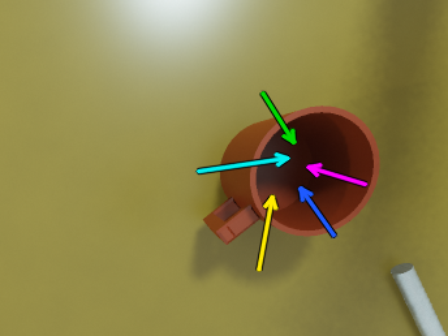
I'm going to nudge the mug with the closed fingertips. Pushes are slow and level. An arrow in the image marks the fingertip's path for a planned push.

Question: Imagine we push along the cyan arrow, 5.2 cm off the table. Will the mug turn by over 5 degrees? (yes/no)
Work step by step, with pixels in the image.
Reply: The push goes from (198, 171) to (287, 158).
In the image, it goes mostly right.
The center of mass is at (276, 176). Projected to the push's height, it's at (284, 177).
The push's line passes above the center of mass.
Pushing right, above the center of mass, turns it clockwise.
Answer: yes
